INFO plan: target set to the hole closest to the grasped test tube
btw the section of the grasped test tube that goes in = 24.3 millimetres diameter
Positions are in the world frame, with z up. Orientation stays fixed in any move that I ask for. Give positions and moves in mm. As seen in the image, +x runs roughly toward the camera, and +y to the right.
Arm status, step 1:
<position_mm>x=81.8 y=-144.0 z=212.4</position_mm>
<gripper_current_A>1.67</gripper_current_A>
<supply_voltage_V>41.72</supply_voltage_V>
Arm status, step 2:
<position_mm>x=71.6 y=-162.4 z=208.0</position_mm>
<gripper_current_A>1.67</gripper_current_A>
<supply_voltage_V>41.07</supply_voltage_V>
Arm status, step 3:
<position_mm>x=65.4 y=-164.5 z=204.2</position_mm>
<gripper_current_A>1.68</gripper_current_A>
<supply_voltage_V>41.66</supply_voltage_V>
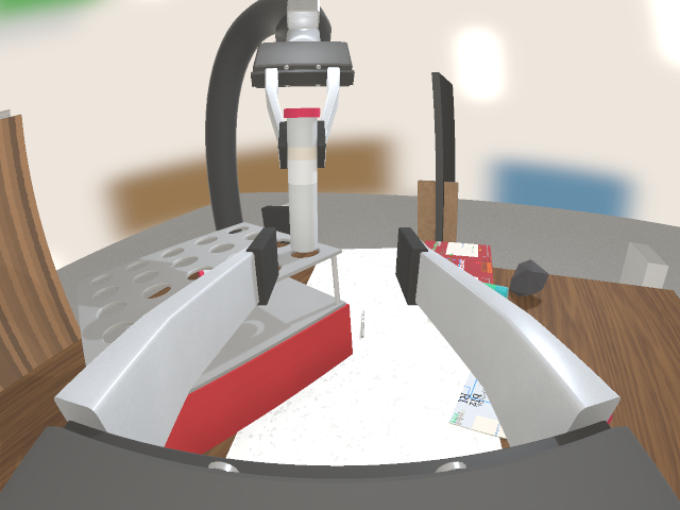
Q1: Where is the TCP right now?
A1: x=65.4 y=-164.5 z=204.2
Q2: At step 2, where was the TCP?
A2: x=71.6 y=-162.4 z=208.0
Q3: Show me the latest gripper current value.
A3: 1.68 A
